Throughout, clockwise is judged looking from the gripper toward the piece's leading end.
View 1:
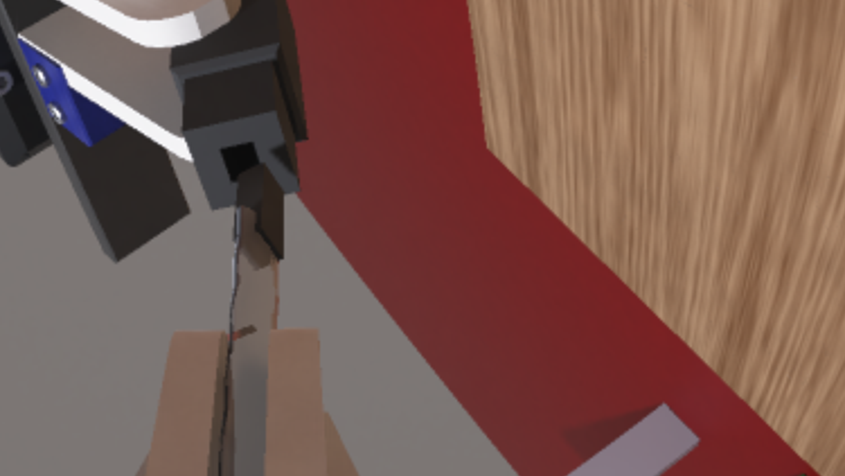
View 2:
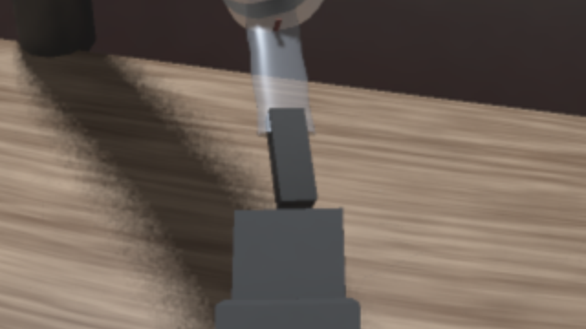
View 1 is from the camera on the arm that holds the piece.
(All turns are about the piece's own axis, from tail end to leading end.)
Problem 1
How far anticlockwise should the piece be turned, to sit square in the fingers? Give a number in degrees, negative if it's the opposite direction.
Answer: -26.9
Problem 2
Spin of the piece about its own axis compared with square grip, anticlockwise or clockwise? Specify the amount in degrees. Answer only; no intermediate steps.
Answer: Anticlockwise, 26.9°
